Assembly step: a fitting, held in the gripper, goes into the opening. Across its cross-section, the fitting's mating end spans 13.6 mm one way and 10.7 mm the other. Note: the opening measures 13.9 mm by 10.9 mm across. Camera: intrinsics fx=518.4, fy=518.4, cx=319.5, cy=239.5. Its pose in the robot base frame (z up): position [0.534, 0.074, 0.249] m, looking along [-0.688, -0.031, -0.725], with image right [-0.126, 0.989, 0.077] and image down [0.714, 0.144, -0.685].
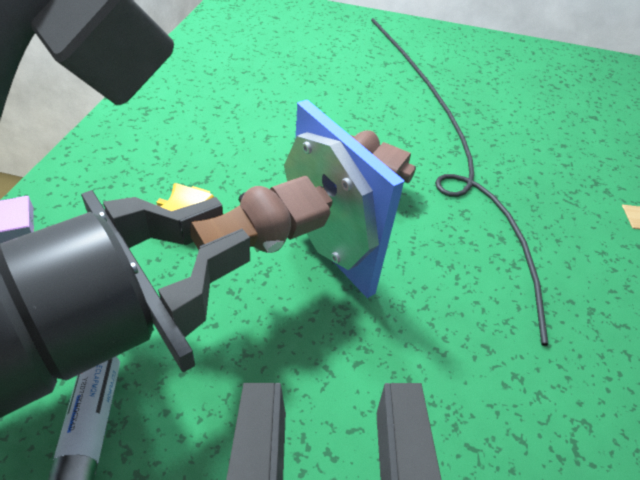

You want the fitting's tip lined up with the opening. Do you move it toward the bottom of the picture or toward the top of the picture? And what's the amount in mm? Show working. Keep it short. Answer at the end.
Tip at (325, 197), opening at (329, 184)
Gap along the axis ≈ 3.1 mm
Pushed straight in, it lands at (329, 195)
Its miss has a component of 9.9 px toward the bottom of the picture
Scale that way ≈ 1.83 px/mm
Offset = 9.9 / 1.83 = 5.4 mm
Answer: Up, 5.4 mm
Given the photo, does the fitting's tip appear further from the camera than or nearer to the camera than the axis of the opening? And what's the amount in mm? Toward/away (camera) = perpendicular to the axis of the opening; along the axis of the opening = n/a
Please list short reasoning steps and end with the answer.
Tip at (325, 197), opening at (329, 184)
Gap along the axis ≈ 3.1 mm
Pushed straight in, it lands at (329, 195)
Its miss has a component of 3.7 px further from the camera
Scale that way ≈ 0.91 px/mm
Offset = 3.7 / 0.91 = 4.1 mm
Answer: Further, 4.1 mm
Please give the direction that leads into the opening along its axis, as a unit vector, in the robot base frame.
[-0.68, 0.73, 0.00]
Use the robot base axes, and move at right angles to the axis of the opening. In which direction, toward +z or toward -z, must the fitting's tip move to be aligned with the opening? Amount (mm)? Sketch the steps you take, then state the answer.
Move toward the bottom of the picture ≈ -5.4 mm, along [0.55, 0.52, -0.66]
Move further from the camera ≈ -4.0 mm, along [-0.48, -0.45, -0.75]
z: -5.4 × -0.66 + -4.0 × -0.75 = 6.6 mm
Answer: +z, 6.6 mm
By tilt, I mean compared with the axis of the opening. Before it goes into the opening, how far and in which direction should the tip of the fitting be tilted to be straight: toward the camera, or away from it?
3° toward the camera
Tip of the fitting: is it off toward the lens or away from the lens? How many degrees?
Away from the lens, 3°
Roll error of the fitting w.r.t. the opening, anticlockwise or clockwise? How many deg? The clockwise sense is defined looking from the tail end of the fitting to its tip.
Clockwise, 15 degrees
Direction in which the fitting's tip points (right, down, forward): [0.80, -0.33, 0.50]
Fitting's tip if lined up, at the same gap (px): (324, 186)
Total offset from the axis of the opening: 6.7 mm
